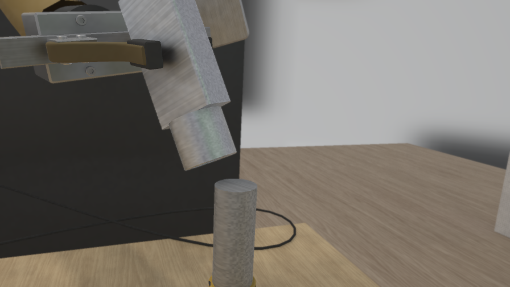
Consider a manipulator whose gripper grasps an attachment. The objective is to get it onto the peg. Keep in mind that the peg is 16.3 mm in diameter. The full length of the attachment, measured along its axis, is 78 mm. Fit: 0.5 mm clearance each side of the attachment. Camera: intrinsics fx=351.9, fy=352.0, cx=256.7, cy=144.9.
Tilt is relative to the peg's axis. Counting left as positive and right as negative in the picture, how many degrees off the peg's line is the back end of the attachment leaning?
21°

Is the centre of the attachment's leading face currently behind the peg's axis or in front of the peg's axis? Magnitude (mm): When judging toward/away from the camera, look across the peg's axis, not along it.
behind, 12.9 mm

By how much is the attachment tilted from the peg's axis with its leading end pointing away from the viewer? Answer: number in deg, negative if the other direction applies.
-15

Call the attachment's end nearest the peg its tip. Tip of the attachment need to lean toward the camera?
No

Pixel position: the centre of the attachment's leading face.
(211, 161)

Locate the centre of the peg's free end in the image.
(236, 185)

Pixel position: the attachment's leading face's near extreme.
(207, 162)

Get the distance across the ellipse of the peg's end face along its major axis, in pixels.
43 px

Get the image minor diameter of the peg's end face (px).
13 px

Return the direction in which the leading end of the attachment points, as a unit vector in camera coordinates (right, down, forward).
[0.33, 0.94, -0.03]

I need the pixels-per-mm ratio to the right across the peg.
2.6

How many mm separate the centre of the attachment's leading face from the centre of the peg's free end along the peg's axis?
5.6 mm

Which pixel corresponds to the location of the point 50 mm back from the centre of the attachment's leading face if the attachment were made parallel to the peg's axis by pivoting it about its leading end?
(214, 35)

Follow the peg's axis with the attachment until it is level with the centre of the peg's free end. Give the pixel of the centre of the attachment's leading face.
(210, 174)

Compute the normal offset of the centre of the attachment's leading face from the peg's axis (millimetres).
16.4 mm

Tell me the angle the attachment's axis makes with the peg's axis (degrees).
26°
